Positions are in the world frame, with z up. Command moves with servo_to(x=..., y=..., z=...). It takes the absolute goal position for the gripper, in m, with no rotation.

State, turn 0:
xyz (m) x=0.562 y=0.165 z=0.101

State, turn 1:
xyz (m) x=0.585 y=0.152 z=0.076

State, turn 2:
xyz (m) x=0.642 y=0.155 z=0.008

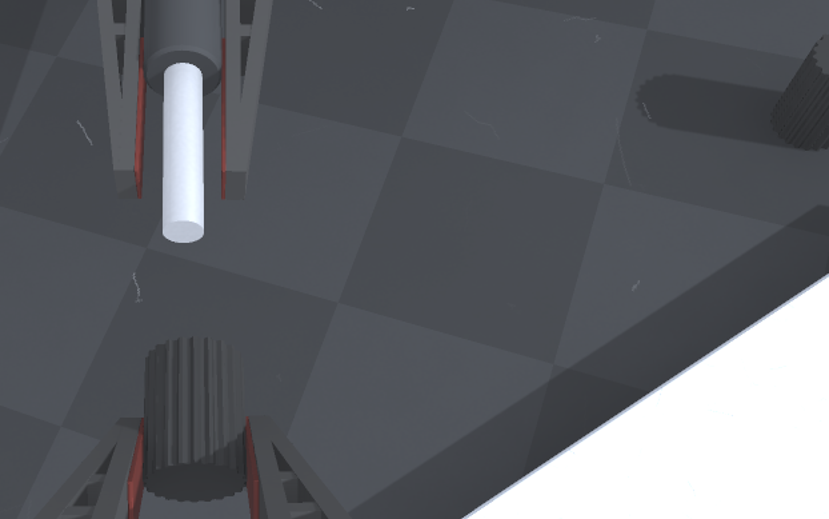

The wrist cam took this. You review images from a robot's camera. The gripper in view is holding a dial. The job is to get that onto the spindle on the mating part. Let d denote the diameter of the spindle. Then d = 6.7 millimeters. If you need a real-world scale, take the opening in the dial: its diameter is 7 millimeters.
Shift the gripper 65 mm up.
servo_to(x=0.642, y=0.155, z=0.073)
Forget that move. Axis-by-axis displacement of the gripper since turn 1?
x=0.057 y=0.003 z=-0.068
